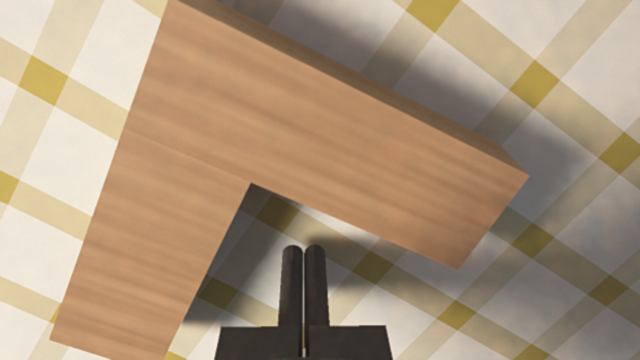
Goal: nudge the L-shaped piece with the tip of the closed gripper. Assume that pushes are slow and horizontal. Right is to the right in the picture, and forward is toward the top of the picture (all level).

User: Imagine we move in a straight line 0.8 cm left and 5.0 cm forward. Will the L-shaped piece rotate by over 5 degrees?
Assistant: Yes
